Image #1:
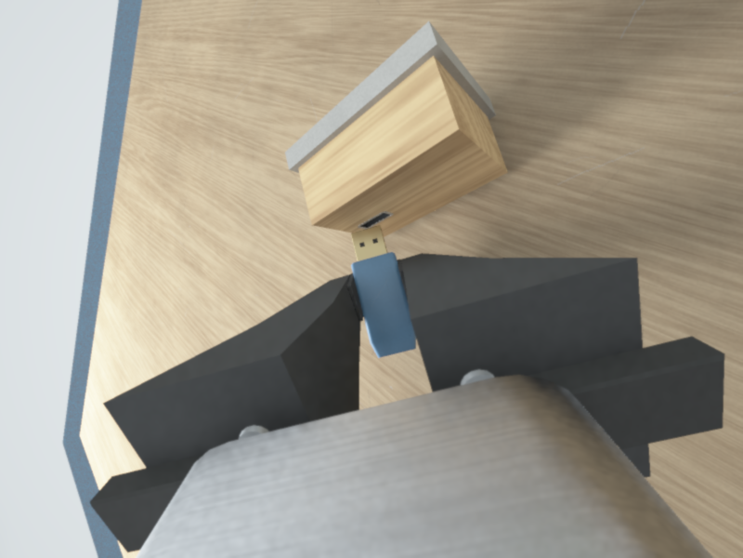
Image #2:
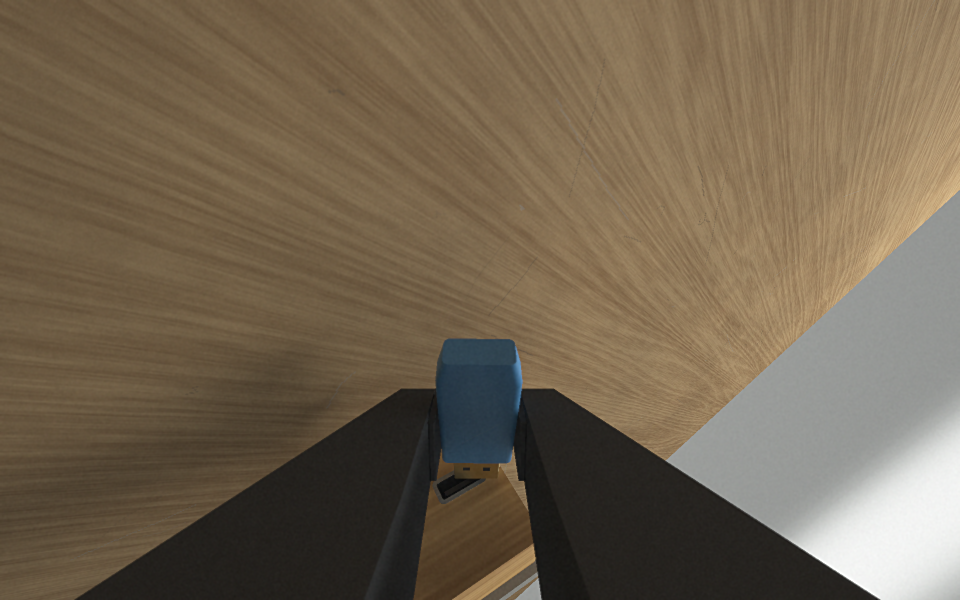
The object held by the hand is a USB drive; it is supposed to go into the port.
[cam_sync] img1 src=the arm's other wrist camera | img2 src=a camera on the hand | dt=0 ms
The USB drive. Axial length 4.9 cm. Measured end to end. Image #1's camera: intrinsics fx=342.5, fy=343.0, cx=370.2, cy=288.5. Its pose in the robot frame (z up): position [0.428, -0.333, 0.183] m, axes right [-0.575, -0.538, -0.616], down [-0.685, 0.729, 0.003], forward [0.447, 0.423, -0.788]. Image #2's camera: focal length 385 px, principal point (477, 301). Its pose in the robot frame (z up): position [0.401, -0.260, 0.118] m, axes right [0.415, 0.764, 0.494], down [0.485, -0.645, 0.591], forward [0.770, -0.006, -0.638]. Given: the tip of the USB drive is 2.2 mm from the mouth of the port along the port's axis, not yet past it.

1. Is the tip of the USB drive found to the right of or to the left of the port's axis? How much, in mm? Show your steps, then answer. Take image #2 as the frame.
Tip at (476, 470), port at (459, 481)
Gap along the axis ≈ 2.2 mm
Pushed straight in, it lands at (476, 474)
Its miss has a component of 16.9 px to the right
Scale that way ≈ 3.57 px/mm
Offset = 16.9 / 3.57 = 4.7 mm
=> 4.7 mm right

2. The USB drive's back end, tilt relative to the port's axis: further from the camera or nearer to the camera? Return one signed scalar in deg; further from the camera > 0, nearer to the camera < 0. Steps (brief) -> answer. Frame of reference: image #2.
If it were straight, the USB drive would be seen about 23° from end-on
It's seen about 26° from end-on
Its back end leans 26 - 23 = 3° further from the camera, so its tip points nearer to the camera
=> +3

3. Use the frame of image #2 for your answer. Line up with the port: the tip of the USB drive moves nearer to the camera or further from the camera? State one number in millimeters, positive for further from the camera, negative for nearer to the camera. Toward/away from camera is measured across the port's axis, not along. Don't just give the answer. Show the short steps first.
Image #2: tip at (476, 470), port at (459, 481)
Image #1: tip at (366, 230), port at (375, 220)
Let g be the gap along the axis, d the offset away from image #2's camera, and s the offset to the right in image #2
s ≈ 4.7 mm
In image #2 it looks 2.1 mm out along the axis: 0.38 g + 0.92 d - 0.05 s = 2.1
In image #1 it looks 2.8 mm out along the axis: 0.93 g + 0.37 d + 0.04 s = 2.8
Solving: g = 2.2 mm, d = 1.6 mm
=> -1.6

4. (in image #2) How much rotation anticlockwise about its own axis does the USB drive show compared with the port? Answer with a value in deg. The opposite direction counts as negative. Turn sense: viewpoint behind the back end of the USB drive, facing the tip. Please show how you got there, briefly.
Across its tip, its midline runs from (454, 470) to (497, 471)
Matched to the port, that would run from (457, 481) to (494, 460)
So it's rolled about 30° clockwise
=> -30

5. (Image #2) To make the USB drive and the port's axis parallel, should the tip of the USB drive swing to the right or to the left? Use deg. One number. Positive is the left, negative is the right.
-1

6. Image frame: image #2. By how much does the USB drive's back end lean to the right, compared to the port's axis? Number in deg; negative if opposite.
+1
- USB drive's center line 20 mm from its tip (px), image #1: (378, 278)
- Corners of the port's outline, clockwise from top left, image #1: (359, 226), (383, 212), (390, 214), (367, 228)
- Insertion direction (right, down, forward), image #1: [-0.25, -0.95, 0.19]
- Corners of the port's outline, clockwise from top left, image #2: (435, 484), (474, 462), (483, 477), (443, 500)
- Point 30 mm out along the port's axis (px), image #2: (455, 425)
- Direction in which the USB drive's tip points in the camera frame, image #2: [-0.01, 0.76, 0.65]
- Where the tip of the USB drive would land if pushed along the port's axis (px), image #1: (364, 225)

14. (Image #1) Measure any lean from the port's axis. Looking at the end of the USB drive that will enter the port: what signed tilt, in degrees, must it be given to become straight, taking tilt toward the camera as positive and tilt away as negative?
-2°

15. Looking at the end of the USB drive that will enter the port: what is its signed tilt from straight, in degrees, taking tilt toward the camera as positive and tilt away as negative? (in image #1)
2°
